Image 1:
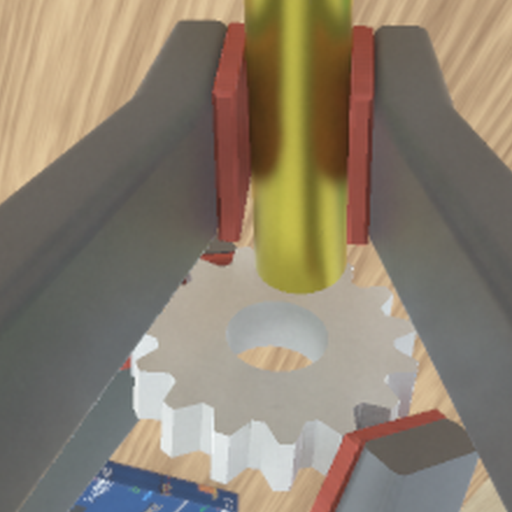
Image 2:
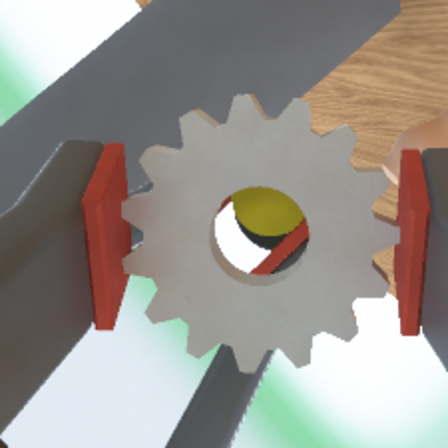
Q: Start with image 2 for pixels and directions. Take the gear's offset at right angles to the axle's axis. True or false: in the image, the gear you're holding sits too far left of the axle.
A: True
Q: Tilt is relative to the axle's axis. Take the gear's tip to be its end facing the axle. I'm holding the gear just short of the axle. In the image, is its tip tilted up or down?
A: Up
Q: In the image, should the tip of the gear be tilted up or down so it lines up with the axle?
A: down
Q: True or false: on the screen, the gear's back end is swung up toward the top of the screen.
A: False
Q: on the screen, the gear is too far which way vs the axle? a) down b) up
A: a
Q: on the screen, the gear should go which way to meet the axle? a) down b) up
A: b
